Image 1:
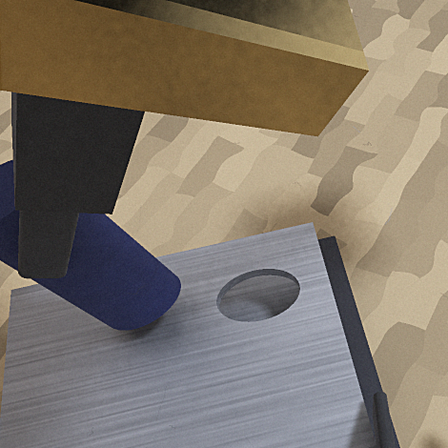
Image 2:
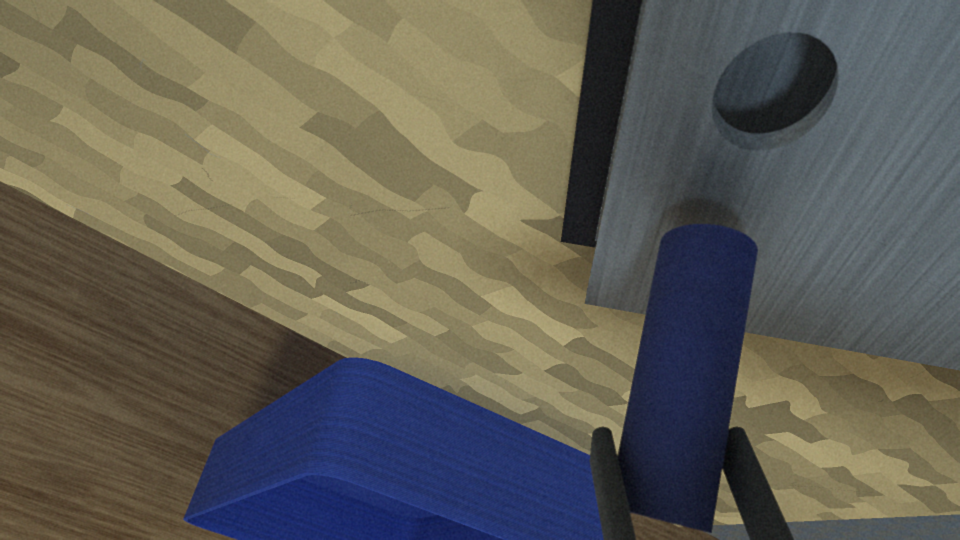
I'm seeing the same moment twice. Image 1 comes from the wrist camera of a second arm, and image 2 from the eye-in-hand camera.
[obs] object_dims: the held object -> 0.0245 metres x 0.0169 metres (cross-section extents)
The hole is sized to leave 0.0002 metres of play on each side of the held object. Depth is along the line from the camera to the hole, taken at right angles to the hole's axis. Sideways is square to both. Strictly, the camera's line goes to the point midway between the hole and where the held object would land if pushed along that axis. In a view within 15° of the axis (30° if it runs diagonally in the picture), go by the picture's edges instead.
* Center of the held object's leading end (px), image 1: [142, 300]
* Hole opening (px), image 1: [258, 294]
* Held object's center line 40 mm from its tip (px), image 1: [28, 217]
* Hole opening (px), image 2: [772, 96]
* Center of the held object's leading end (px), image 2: [707, 248]
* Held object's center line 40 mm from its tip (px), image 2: [667, 468]
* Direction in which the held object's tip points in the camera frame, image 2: [0.24, -0.94, 0.26]
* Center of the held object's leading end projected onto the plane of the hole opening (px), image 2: [709, 214]
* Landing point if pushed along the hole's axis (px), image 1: [151, 313]

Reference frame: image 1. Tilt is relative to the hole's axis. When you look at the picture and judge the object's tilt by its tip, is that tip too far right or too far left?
The tip is too far right.

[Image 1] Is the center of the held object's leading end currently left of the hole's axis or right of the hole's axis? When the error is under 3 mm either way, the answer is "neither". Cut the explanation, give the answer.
Left

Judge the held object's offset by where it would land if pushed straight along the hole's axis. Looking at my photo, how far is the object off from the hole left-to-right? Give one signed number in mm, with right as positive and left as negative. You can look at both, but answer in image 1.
-29 mm
